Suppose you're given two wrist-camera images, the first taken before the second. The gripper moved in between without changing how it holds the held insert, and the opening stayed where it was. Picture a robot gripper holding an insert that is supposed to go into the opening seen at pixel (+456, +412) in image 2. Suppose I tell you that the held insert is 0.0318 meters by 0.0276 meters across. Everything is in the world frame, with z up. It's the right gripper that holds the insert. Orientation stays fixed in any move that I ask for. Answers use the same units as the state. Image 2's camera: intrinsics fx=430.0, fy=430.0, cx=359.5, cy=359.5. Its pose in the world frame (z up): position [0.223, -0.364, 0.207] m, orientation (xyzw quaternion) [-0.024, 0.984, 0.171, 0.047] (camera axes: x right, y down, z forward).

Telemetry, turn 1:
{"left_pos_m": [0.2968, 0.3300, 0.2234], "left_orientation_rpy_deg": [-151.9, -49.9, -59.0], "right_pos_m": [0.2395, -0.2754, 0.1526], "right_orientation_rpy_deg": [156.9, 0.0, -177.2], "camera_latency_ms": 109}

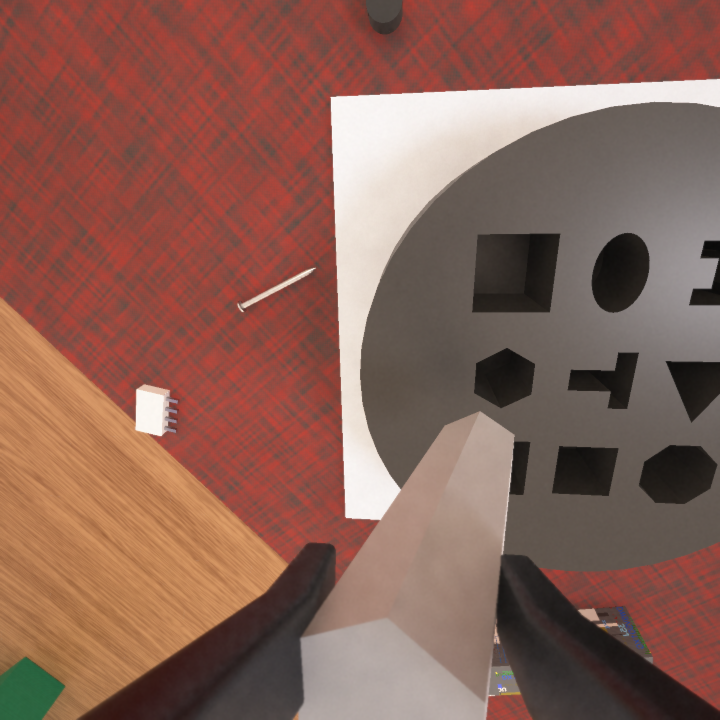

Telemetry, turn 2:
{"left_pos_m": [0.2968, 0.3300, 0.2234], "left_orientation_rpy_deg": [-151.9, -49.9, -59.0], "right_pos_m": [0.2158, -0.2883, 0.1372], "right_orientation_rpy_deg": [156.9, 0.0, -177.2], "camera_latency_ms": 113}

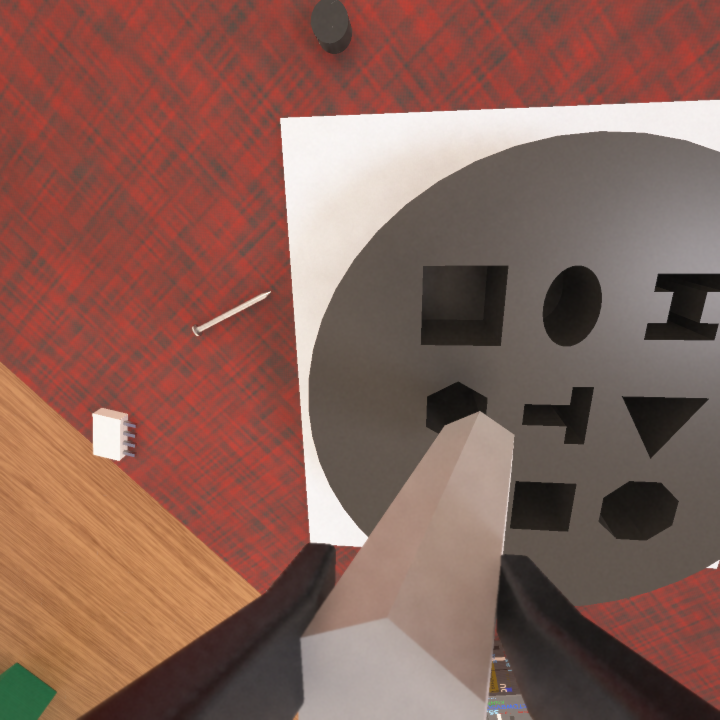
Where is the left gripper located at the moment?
[0.2968, 0.3300, 0.2234]
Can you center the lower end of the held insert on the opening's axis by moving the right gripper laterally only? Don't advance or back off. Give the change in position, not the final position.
[0.0054, -0.0009, 0.0000]
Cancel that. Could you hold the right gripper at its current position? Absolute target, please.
[0.2158, -0.2883, 0.1372]
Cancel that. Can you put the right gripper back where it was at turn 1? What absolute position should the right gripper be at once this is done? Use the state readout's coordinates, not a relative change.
[0.2395, -0.2754, 0.1526]
